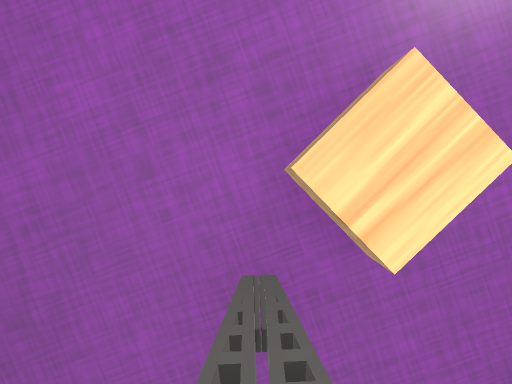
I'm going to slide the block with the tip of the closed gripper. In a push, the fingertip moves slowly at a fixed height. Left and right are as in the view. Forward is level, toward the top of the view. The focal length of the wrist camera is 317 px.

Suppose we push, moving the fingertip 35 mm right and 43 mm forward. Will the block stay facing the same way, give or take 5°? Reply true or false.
false
